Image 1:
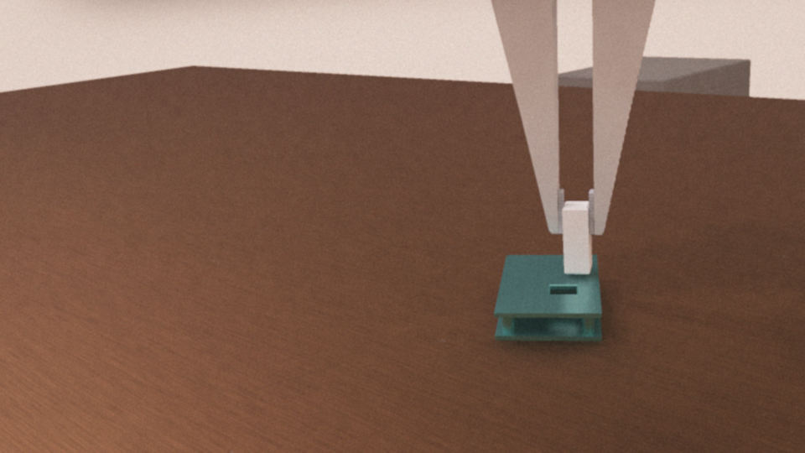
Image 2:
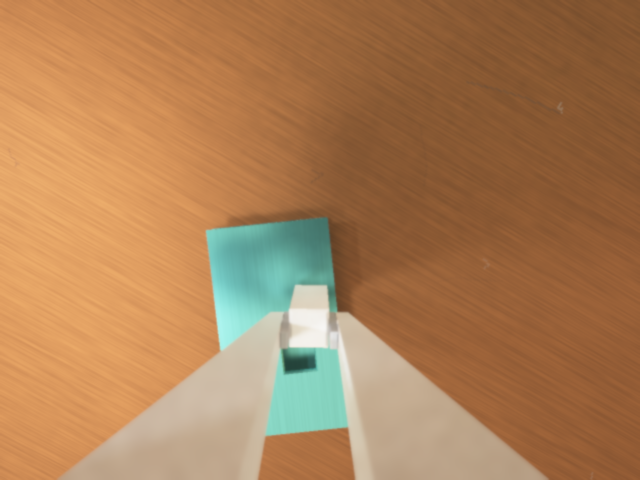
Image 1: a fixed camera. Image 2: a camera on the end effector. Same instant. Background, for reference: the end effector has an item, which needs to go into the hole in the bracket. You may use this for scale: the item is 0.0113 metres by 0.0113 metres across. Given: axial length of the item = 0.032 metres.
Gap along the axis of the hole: 1.8 mm
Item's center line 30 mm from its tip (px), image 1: x=576, y=208
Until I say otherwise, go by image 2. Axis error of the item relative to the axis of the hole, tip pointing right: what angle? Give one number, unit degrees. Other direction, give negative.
0.4
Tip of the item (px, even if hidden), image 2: x=311, y=300
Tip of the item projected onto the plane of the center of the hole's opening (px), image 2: x=311, y=299
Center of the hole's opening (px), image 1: x=563, y=289
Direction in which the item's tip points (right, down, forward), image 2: [0.00, -0.12, 0.99]
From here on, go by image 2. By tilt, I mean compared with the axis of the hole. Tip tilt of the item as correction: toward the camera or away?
As correction, the tip should be tilted 3.0° away from the camera.
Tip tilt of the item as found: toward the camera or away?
As found, the tip is tilted 3.0° toward the camera.
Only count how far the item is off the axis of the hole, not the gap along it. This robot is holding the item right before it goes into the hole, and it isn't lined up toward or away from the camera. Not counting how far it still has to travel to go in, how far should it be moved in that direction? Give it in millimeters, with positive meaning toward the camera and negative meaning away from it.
-21.6 mm
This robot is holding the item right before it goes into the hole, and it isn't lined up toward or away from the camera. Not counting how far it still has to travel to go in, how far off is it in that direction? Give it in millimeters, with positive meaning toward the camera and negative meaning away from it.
+21.6 mm
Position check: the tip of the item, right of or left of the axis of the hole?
Right
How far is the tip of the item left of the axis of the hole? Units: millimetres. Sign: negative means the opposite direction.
-2.8
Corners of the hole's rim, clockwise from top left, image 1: x=550, y=284, x=576, y=284, x=576, y=293, x=549, y=293
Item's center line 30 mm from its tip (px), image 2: x=309, y=327
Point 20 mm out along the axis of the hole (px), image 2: x=296, y=377
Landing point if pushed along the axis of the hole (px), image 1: x=578, y=273
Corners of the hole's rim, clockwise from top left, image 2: x=281, y=342, x=313, y=339, x=316, y=369, x=284, y=373
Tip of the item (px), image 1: x=578, y=270
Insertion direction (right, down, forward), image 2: [-0.01, -0.07, 1.00]
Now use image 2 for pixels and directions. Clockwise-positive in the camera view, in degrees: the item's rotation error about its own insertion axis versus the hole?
6.7°
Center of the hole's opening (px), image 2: x=298, y=356
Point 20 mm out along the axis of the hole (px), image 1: x=562, y=246
